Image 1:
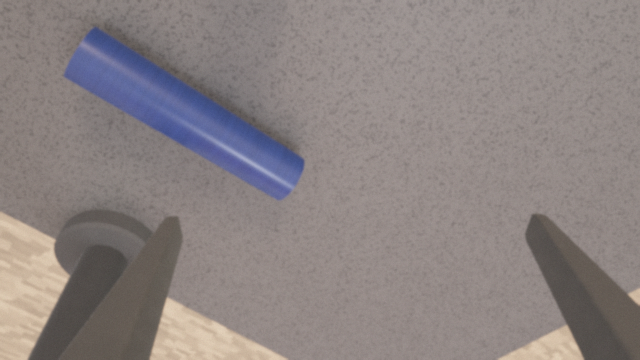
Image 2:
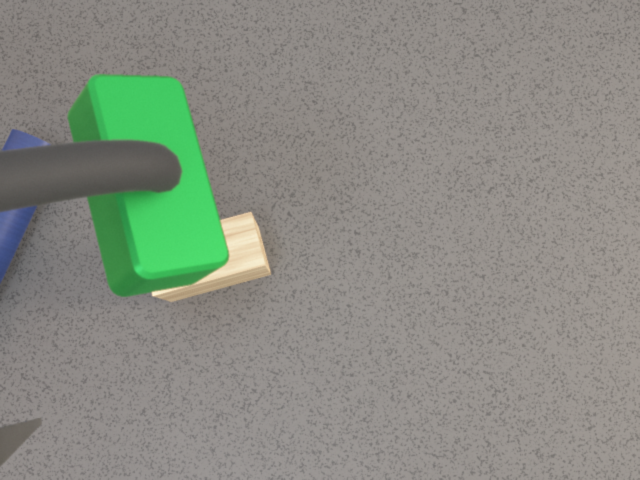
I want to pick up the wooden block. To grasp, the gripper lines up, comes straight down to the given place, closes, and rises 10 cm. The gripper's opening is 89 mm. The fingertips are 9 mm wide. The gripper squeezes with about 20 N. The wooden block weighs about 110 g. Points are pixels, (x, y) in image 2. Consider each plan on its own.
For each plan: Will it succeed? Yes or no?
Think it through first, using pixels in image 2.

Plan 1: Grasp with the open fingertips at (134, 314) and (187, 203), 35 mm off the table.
Way in: clear.
The fingers overlap it by 26 mm from their tips.
They meet a corner or a slope.
That's too steep for friction to hold.
Answer: No

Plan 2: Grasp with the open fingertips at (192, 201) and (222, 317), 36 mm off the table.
Way in: clear.
The fingers overlap it by 25 mm from their tips.
Width at the pads: 39 mm
Once gripped, the pads press on it head-on.
Weight: about 110 g
Center of mass: (209, 259), 1 mm horizontally from the middle of where it's gripped
The pads can hold that.
Answer: Yes

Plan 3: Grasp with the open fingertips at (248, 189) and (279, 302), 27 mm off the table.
Way in: clear.
The fingers overlap it by 34 mm from their tips.
Width at the pads: 38 mm
Once gripped, the pads press on it head-on.
Weight: about 110 g
Center of mass: (209, 259), 40 mm horizontally from the middle of where it's gripped
The pads can hold that.
Answer: Yes

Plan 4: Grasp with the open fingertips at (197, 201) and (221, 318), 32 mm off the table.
Way in: clear.
The fingers overlap it by 29 mm from their tips.
Width at the pads: 39 mm
Once gripped, the pads press on it head-on.
Weight: about 110 g
Center of mass: (209, 259), 1 mm horizontally from the middle of where it's gripped
The pads can hold that.
Answer: Yes

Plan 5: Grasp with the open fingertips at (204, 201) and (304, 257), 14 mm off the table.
Way in: clear.
The fingers overlap it by 47 mm from their tips.
They meet a corner or a slope.
That's too steep for friction to hold.
Answer: No
